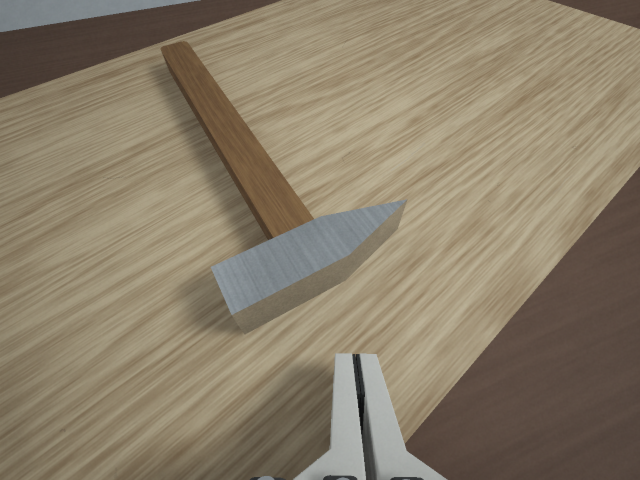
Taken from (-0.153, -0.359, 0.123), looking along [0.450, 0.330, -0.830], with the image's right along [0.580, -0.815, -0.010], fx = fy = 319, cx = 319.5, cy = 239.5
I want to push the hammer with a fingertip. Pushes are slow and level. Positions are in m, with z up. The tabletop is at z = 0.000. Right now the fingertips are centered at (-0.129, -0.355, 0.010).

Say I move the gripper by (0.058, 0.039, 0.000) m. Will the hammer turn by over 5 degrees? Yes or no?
Yes

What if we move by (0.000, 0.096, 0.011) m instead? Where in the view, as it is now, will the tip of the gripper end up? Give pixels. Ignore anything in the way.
(153, 224)

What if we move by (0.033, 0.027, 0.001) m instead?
(342, 263)

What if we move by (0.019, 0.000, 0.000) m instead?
(382, 331)
